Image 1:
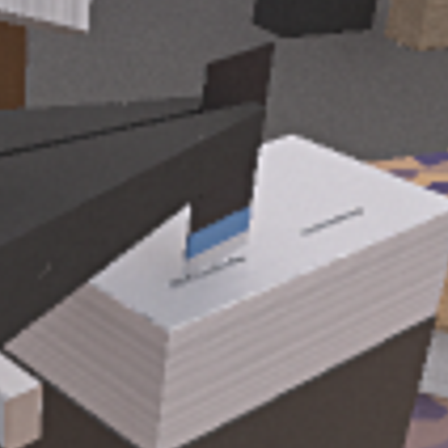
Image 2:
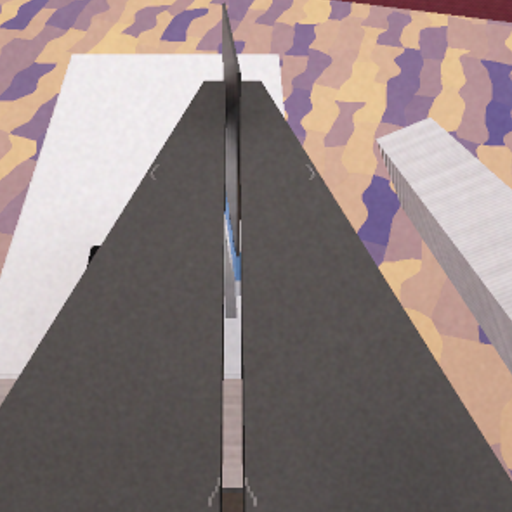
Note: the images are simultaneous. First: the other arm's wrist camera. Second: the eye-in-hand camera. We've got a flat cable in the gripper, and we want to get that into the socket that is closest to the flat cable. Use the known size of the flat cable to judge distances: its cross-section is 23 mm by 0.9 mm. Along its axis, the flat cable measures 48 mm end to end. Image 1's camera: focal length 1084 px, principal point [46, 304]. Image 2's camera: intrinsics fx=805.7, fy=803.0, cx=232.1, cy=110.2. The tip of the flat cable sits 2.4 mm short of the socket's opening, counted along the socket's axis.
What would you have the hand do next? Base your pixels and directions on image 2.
Turn the flat cable 6° clockwise, as seen from its back end. Shift the flat cable 2.1 mm toward the camera. Then guide it straight in.
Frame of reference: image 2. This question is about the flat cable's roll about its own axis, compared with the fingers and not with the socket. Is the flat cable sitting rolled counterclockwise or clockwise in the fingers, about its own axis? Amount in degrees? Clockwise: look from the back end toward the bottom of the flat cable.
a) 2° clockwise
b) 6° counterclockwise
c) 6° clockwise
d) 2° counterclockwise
b
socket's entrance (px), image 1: [207, 271]
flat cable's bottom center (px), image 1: [215, 259]
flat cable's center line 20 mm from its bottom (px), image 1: [225, 178]
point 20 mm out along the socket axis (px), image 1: [217, 191]
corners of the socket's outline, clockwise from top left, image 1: [166, 284], [240, 255], [246, 258], [172, 288]
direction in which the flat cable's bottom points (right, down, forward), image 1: [-0.03, 0.86, 0.51]
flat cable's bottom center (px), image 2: [231, 251]
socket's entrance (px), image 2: [230, 268]
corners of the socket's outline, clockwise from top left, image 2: [225, 226], [236, 226], [236, 316], [225, 316]
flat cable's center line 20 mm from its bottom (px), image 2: [231, 172]
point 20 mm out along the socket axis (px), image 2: [230, 190]
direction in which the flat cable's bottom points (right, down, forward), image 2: [0.00, 0.82, 0.57]
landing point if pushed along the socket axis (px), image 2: [231, 260]
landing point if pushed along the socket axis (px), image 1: [214, 268]
